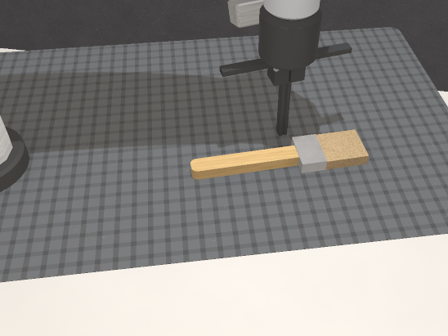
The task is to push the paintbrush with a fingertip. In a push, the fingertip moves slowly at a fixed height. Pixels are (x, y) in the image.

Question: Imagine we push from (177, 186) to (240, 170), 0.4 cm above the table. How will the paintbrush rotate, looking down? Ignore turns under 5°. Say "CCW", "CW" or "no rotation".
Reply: no rotation
